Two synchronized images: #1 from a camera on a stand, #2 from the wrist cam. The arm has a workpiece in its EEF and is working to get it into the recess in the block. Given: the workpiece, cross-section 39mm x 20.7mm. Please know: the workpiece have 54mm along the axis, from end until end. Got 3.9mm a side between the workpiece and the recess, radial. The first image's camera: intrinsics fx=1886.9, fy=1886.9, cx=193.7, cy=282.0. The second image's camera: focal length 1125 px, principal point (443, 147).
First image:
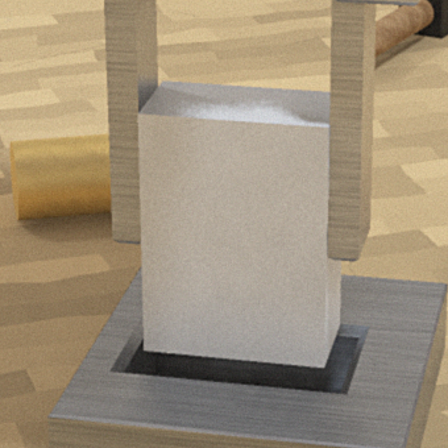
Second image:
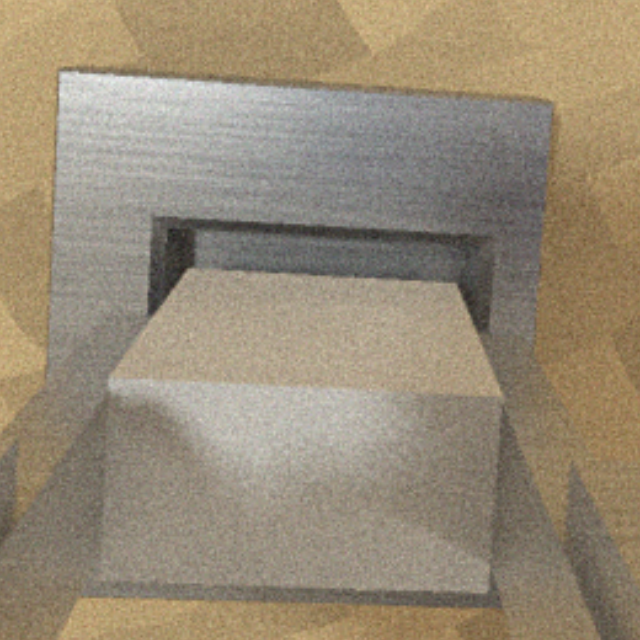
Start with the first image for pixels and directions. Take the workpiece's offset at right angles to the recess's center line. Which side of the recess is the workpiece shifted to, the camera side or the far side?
The far side, 1 mm.
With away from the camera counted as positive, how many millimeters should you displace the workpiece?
-1 mm
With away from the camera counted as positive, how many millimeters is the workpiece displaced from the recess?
1 mm
